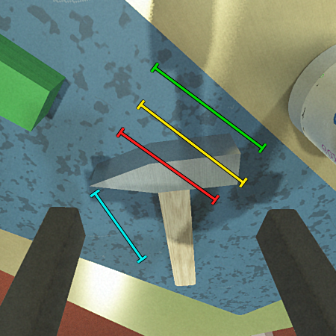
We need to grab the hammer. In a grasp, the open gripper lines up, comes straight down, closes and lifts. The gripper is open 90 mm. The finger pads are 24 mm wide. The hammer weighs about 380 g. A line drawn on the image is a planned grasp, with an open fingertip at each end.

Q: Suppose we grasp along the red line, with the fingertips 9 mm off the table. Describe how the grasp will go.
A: It's held firmly, and lifts cleanly.
